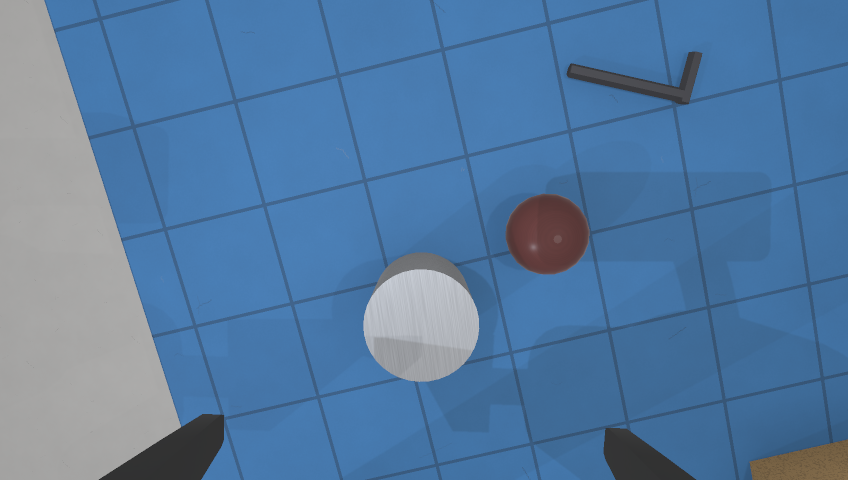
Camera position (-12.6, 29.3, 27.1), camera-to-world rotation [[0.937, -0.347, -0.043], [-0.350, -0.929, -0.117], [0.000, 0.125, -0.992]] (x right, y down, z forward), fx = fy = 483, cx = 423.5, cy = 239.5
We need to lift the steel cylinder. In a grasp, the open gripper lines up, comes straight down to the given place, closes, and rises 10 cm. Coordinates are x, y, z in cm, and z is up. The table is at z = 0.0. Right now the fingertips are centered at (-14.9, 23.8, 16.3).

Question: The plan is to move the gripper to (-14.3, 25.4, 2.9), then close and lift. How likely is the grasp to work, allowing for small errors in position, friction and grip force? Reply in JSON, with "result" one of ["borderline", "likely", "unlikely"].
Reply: {"result": "unlikely"}

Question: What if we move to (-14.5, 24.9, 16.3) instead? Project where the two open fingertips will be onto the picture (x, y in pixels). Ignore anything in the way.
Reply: (219, 380) and (604, 393)

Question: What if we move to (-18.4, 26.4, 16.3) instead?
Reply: (40, 377) and (427, 390)
